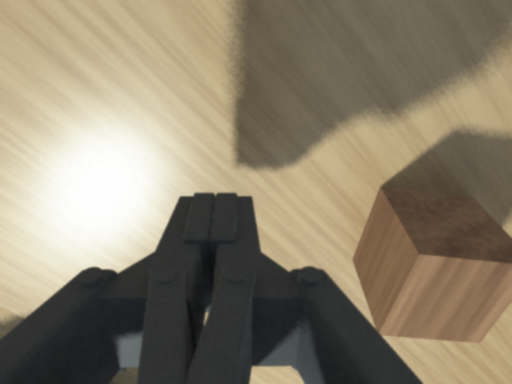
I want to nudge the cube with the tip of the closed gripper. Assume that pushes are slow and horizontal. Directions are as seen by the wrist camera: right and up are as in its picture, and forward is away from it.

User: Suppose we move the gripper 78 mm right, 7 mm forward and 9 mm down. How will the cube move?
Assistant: It slides, and turns clockwise by about 30° (seen from above).

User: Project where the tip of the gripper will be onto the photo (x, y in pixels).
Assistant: (462, 253)

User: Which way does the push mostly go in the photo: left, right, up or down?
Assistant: right

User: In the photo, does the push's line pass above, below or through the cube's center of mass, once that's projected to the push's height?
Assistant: Above it
